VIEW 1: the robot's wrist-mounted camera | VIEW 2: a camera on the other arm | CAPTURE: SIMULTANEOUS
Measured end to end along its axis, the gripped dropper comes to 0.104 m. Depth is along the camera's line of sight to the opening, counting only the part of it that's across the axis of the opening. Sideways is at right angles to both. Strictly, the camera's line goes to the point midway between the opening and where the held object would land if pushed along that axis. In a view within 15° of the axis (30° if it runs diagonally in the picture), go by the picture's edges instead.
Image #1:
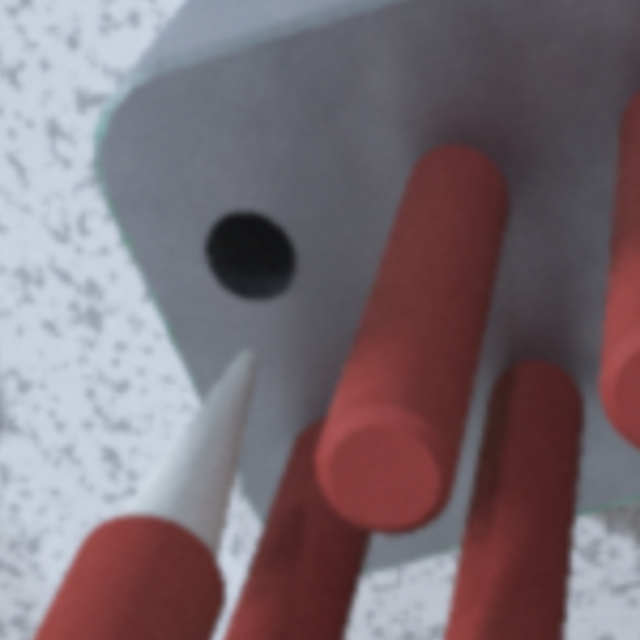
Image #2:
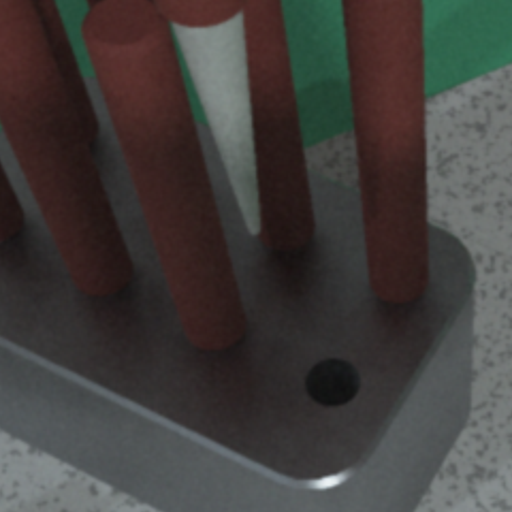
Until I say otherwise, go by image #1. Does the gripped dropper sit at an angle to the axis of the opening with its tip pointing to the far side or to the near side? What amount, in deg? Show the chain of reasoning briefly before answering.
If it were straight, the gripped dropper would be seen about 23° from end-on
It's seen about 23° from end-on
Its back end leans 23 - 23 = 0°
Final answer: 0°
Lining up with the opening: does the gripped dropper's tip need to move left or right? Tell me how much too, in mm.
Left, 3.2 mm
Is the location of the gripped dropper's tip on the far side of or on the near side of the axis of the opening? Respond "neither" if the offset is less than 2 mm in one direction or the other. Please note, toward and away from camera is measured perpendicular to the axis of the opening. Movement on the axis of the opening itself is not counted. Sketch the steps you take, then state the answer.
Image #1: tip at (247, 359), opening at (251, 256)
Image #2: tip at (254, 229), opening at (333, 382)
Let g be the gap along the axis, d the offset away from image #1's camera, and s the offset to the right in image #1
s ≈ 3.2 mm
In image #1 it looks 7.1 mm out along the axis: 0.35 g + 0.93 d - 0.02 s = 7.1
In image #2 it looks 20.6 mm out along the axis: 0.49 g + 0.07 d + 0.87 s = 20.6
Solving: g = 37.3 mm, d = -6.3 mm
Final answer: Near side
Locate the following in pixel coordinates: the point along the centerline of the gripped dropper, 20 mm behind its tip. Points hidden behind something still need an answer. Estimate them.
(204, 459)
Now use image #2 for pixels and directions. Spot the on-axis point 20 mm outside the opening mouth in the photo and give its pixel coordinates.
(321, 312)
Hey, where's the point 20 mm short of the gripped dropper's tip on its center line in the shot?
(231, 125)
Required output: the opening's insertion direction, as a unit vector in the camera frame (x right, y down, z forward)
[-0.03, 0.46, 0.89]
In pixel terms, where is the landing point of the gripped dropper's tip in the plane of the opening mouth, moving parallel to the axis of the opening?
(287, 373)
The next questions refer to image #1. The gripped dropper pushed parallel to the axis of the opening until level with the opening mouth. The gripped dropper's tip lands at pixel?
(310, 215)
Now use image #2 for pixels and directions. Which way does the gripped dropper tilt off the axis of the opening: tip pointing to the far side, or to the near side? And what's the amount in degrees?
0°
